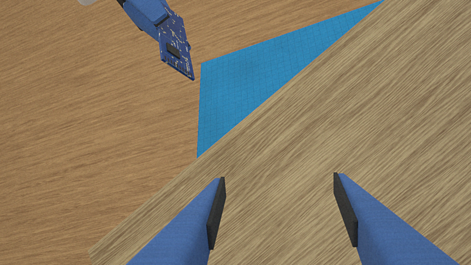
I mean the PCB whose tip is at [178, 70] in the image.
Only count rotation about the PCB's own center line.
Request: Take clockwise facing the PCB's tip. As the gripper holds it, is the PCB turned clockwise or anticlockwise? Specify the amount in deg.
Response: Anticlockwise, 18°
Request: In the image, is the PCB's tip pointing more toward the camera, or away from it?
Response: Toward
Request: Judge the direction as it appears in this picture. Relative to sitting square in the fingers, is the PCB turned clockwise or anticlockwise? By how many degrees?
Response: Anticlockwise, 18°
